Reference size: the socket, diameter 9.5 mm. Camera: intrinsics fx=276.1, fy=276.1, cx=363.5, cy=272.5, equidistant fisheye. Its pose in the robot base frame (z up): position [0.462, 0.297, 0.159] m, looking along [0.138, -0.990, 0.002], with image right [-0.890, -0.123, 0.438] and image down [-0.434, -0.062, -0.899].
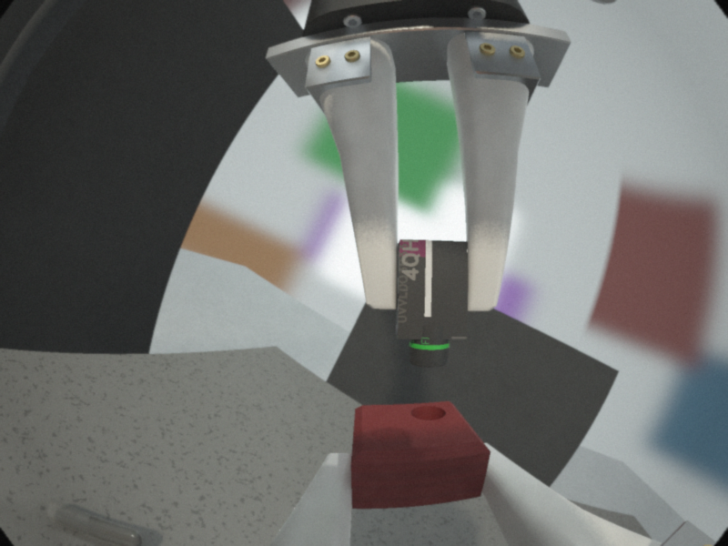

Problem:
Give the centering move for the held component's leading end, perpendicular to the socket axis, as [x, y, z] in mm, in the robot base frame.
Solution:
[-1.3, -6.8, 0.7]
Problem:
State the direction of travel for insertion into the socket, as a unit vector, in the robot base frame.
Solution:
[-0.44, 0.00, -0.90]
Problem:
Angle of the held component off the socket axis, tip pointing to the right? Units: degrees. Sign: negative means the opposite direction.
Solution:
-1
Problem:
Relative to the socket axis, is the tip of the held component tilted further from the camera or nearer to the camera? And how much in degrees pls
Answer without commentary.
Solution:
1 degree nearer
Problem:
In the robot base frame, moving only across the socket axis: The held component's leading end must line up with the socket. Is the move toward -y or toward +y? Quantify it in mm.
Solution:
6.8 mm -y
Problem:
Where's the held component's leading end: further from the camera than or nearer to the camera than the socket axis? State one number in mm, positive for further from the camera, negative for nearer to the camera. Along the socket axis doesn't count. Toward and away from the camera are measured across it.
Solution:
-6.9
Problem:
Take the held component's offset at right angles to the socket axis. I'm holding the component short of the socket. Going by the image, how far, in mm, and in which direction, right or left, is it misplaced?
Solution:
0.7 mm, left
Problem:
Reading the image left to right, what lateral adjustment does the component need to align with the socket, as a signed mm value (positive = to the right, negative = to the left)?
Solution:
+0.7 mm
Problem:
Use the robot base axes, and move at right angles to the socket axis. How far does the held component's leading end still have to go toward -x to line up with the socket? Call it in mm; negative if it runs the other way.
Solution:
1.3
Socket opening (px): (428, 412)
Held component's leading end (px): (428, 362)
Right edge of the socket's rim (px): (445, 412)
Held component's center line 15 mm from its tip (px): (430, 298)
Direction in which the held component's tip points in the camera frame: [-0.03, 1.00, -0.07]
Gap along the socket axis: 16.3 mm
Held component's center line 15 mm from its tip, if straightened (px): (429, 298)
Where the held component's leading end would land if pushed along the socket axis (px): (424, 424)
